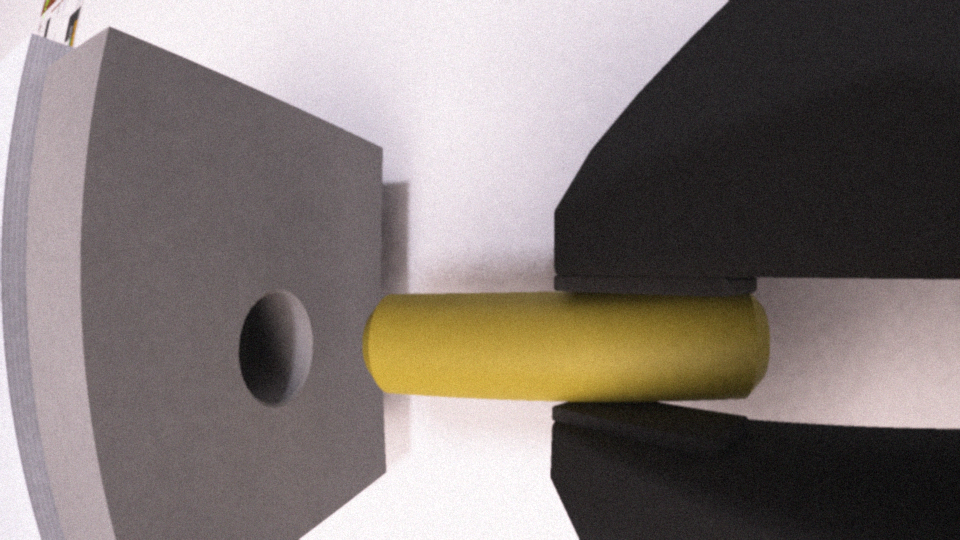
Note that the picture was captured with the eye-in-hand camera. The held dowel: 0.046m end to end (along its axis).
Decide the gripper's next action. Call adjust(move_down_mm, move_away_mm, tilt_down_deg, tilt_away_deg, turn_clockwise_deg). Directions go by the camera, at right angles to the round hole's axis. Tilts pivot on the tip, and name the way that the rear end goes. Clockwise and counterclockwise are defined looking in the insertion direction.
adjust(1.8, -11.3, 2, 0, 0)
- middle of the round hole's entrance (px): (279,348)
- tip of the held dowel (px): (379,343)
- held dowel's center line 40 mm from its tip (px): (706,344)
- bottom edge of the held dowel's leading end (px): (377,376)
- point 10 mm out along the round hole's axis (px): (351,356)
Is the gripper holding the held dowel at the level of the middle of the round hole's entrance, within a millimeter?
no
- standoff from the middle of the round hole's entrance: 7.3 mm
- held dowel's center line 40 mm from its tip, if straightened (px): (705,354)
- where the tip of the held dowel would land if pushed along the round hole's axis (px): (332,339)
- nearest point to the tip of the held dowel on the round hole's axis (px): (330,354)
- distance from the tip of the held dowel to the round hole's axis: 11.4 mm
